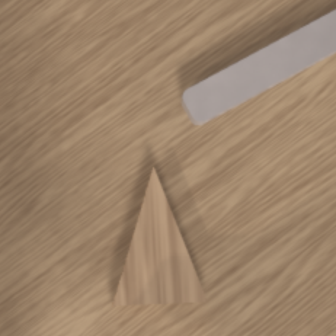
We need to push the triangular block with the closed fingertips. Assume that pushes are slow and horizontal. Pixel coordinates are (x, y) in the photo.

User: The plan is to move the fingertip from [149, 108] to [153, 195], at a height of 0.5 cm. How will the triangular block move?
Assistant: It slides along with almost no turn.
